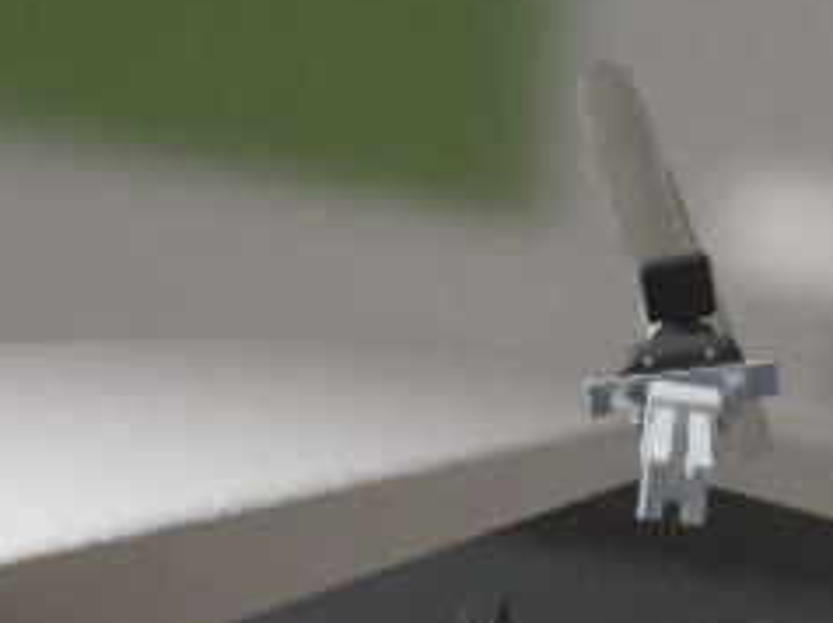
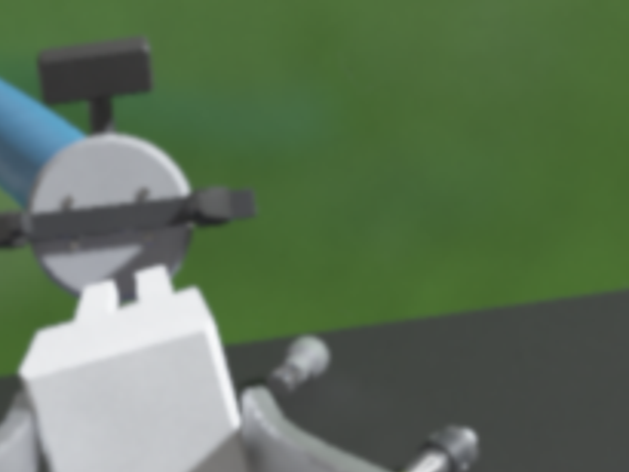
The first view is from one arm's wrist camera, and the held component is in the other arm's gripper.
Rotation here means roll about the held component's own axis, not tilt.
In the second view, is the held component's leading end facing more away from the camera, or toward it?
Away
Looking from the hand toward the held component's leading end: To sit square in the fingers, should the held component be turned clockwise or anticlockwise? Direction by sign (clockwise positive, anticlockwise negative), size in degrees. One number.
15
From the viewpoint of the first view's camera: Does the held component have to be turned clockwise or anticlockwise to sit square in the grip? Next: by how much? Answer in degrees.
Anticlockwise, 15°
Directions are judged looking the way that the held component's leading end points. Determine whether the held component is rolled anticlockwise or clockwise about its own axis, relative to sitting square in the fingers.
Anticlockwise
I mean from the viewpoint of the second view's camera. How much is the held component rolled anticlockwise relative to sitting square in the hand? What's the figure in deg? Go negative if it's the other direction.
15
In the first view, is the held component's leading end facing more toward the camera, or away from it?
Toward
